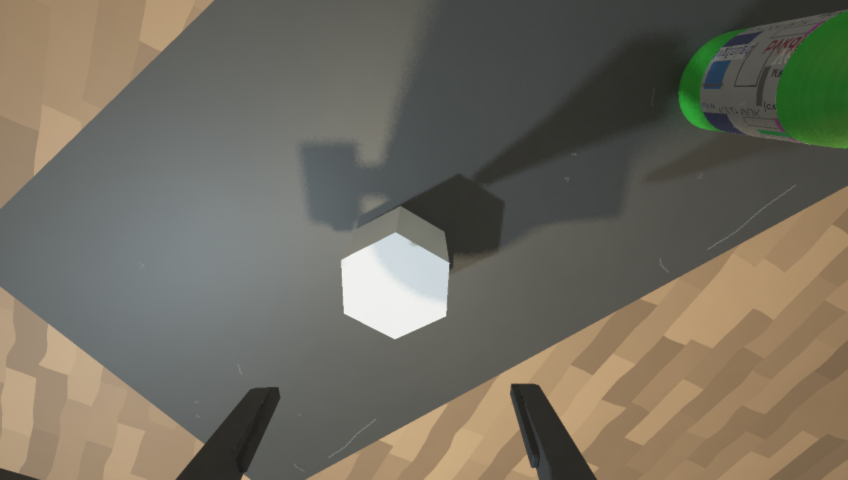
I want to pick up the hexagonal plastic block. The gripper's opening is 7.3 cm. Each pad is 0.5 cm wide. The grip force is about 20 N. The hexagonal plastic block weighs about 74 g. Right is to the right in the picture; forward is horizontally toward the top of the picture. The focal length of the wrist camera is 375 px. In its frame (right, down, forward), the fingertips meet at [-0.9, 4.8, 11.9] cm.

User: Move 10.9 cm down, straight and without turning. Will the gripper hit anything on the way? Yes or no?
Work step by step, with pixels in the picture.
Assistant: Path of the gripper's tip: [395, 390] to [407, 251]
Height above the table: 10.1 cm to -0.8 cm
After 10.1 cm, a finger hits the table at [339, 255].
Answer: Yes
